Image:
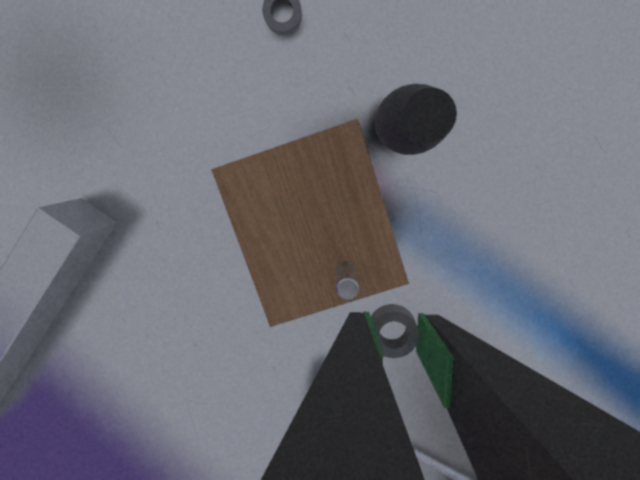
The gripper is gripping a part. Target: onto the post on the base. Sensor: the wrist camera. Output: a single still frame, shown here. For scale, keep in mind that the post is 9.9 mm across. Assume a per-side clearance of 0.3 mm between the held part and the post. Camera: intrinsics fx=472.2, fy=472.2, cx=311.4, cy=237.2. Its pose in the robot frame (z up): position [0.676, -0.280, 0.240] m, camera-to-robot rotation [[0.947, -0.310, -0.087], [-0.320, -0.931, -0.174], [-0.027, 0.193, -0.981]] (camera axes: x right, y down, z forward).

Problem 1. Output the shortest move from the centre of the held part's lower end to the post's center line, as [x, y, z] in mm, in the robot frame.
[-12.8, 10.6, 0.0]

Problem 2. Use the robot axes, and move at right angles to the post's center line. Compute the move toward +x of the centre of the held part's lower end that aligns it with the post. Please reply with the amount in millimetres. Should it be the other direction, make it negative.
-12.8

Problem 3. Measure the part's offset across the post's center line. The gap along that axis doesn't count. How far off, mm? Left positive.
-13.4 mm

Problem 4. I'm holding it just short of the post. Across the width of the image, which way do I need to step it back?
To the left.

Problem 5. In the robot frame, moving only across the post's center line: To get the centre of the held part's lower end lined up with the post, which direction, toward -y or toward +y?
+y

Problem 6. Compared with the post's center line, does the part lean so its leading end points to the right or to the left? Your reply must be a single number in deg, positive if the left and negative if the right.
-2.8

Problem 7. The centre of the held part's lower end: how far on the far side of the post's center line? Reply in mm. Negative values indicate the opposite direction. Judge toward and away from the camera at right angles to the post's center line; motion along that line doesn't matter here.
9.9

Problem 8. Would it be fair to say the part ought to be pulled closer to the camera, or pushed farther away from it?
pulled

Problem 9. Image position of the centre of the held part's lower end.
(391,326)

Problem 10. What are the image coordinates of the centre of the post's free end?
(347,289)

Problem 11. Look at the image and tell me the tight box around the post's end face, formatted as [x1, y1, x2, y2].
[337, 280, 357, 299]

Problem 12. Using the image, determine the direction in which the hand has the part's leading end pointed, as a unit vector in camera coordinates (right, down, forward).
[0.08, -0.19, 0.98]

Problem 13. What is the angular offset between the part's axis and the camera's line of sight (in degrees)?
22.0

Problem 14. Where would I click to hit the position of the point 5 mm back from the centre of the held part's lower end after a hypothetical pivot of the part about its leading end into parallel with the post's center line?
(393,331)

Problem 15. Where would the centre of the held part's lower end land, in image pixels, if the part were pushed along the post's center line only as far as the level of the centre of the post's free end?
(383,303)
